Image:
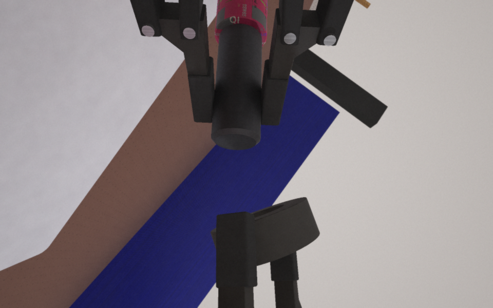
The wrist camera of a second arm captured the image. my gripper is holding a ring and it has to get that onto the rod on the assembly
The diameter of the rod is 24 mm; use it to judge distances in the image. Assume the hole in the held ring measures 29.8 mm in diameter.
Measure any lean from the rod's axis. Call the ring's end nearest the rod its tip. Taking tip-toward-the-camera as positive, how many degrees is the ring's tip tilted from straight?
13 degrees
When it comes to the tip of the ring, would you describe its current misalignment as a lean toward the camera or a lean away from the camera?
Toward
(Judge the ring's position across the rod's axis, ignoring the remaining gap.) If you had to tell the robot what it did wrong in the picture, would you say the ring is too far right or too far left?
I'd say it's too far right.
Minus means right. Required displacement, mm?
12.9 mm
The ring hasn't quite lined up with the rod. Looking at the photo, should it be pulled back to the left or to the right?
It should be pulled back to the left.
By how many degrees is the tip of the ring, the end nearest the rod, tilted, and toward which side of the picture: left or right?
21° to the left
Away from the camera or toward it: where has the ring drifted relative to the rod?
Away from it
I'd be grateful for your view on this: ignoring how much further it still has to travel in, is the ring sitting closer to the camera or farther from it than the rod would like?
farther
